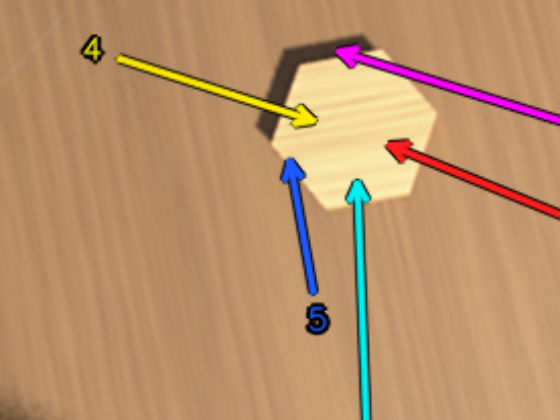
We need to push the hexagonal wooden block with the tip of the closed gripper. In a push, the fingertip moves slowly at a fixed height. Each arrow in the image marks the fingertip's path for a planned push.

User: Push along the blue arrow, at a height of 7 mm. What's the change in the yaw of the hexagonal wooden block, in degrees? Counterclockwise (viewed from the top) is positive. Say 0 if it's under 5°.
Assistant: -35
